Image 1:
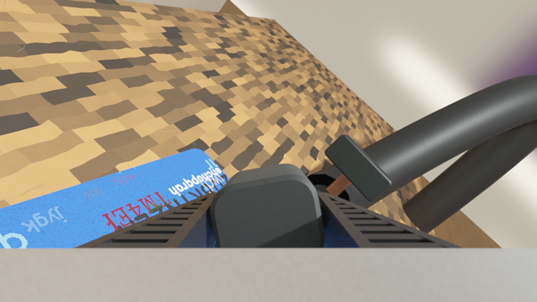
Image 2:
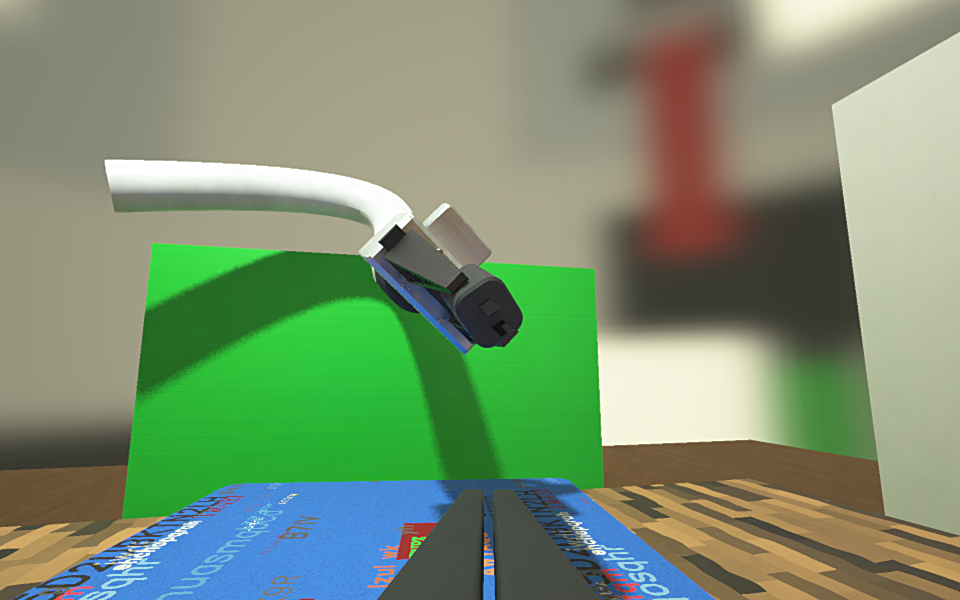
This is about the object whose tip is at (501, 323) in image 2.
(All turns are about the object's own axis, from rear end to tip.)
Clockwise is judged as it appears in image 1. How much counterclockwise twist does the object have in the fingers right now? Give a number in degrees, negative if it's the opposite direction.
10
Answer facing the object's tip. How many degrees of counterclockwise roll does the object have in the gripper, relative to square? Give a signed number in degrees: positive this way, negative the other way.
-10
